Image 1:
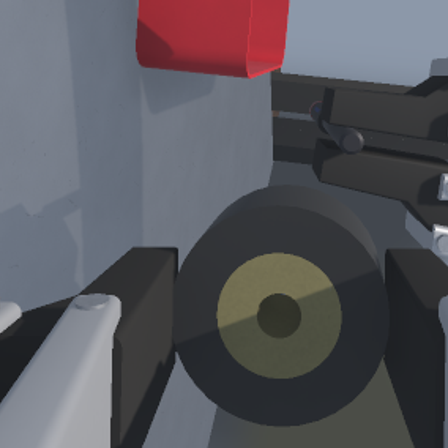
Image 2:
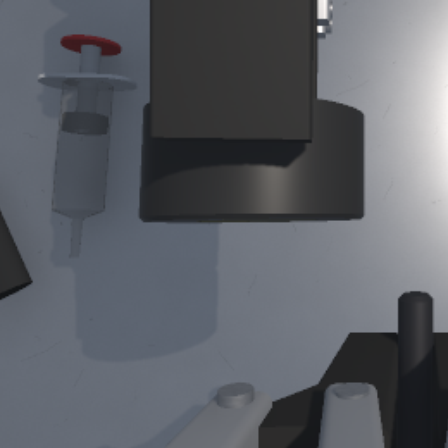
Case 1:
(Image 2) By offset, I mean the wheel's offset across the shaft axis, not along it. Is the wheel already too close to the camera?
No

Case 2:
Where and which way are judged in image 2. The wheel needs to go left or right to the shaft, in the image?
Right

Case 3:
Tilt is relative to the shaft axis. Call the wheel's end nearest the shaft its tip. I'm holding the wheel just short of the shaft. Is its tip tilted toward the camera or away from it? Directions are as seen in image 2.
Toward the camera.

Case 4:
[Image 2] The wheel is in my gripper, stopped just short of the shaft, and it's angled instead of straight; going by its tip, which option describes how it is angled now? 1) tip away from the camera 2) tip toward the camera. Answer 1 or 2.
2

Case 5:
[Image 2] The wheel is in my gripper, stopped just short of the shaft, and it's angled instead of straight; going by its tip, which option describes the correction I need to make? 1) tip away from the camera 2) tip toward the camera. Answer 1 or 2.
1
